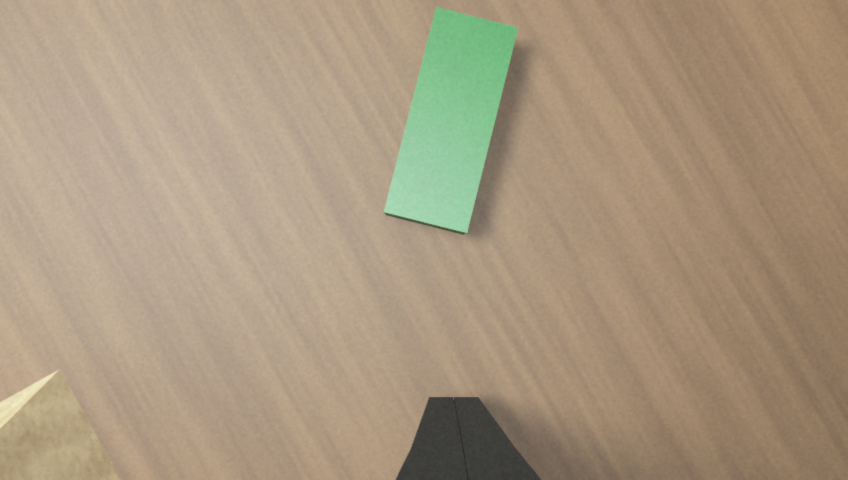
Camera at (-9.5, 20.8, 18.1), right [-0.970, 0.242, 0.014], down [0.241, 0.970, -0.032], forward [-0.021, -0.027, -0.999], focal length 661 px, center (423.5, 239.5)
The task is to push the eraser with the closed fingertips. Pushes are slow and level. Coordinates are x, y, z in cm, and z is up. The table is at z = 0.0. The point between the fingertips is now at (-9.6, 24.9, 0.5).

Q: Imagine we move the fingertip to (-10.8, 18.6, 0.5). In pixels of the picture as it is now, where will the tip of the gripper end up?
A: (442, 168)

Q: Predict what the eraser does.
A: It slides along with almost no turn.

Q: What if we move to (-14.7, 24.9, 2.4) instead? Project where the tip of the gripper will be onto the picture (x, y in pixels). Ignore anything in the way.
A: (667, 376)
